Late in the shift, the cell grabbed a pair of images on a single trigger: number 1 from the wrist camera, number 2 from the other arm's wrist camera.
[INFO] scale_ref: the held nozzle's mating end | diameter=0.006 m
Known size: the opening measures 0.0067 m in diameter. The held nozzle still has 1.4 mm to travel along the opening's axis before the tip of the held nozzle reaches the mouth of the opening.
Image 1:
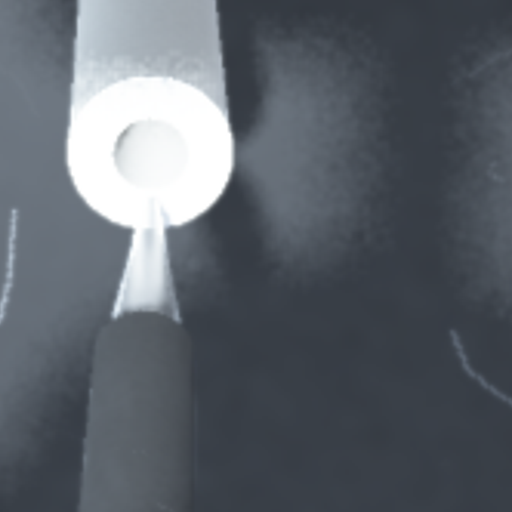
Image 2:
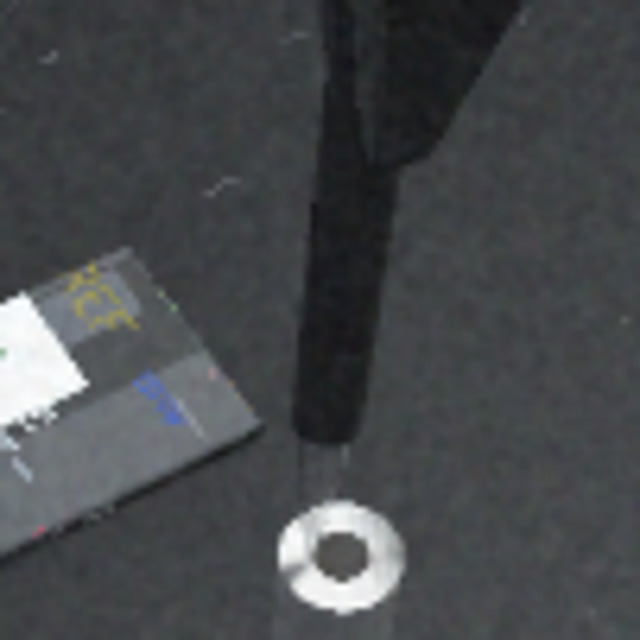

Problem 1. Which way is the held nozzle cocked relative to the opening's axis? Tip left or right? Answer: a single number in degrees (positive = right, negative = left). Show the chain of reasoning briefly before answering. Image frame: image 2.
Tip at (309, 557)
50 mm back along its center line: (346, 265)
If it were straight, that would be at (337, 279)
The difference has a component of 7.1 px right
At about 10.88 px/mm, that's 7.1 / 10.88 = 0.7 mm
Its tail end leans asin(0.7 / 50) = 1° that way, so its tip points left
Answer: -1

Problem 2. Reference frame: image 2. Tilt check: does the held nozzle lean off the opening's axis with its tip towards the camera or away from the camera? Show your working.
If it were straight, the held nozzle would be seen about 31° from end-on
It's seen about 33° from end-on
Its tail end leans 33 - 31 = 2° away from the camera, so its tip points towards the camera
Answer: towards

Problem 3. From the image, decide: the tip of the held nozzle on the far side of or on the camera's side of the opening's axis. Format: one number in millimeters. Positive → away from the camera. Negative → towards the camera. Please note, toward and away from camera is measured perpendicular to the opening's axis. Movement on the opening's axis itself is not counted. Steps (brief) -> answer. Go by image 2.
Image 2: tip at (309, 557), opening at (341, 556)
Image 1: tip at (151, 202), opening at (150, 154)
Let g be the gap along the axis, d the offset away from image 2's camera, and s the offset to the right in image 2
s ≈ -3.5 mm
In image 2 it looks -0.6 mm out along the axis: 0.51 g + 0.86 d + 0.01 s = -0.6
In image 1 it looks 4.1 mm out along the axis: 0.42 g - 0.35 d - 0.84 s = 4.1
Solving: g = 1.5 mm, d = -1.5 mm
Answer: -1.5
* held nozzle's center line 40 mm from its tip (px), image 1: (139, 457)
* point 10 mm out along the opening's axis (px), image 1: (151, 207)
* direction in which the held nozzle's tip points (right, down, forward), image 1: [0.00, -0.58, 0.81]
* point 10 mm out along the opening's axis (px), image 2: (347, 509)
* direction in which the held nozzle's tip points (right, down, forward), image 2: [-0.07, 0.67, 0.74]
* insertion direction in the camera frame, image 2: [-0.05, 0.65, 0.76]
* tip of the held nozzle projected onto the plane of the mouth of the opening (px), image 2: (308, 563)
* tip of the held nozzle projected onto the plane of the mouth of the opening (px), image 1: (151, 195)

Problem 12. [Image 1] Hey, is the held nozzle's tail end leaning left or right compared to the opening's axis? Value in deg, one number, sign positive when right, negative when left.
-2
